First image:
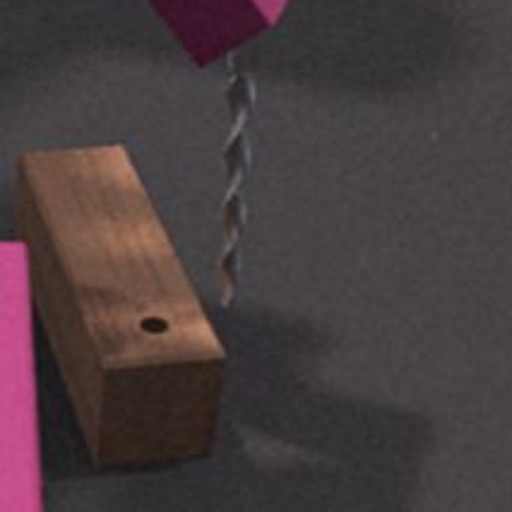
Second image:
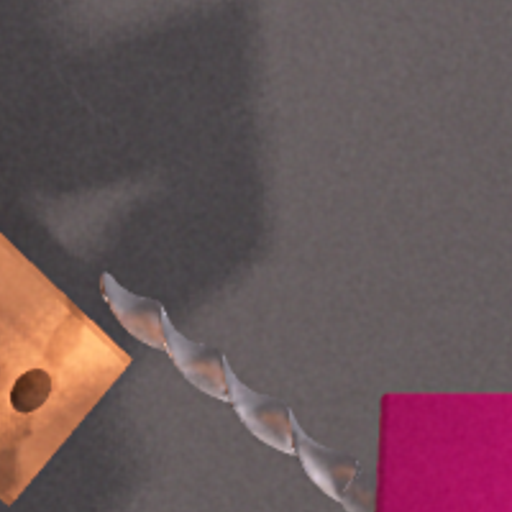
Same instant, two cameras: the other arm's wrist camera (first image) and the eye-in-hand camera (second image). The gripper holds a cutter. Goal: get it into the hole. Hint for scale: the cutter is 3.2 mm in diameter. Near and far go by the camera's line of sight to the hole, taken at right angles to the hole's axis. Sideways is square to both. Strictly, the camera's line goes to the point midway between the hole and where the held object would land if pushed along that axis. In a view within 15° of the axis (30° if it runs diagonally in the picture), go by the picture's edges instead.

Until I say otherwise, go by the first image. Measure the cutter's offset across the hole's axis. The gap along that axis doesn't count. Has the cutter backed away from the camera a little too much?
Yes
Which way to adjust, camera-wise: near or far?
Near.
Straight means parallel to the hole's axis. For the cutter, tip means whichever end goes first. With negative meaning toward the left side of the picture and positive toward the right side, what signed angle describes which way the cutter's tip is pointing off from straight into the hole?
+3°
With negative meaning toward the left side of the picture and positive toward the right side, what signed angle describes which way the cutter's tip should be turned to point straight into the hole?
-3°
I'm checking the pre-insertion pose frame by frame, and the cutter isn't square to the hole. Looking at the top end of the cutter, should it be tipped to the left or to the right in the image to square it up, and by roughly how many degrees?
To the right, about 3°
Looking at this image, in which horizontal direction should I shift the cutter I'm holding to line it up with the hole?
To the left.
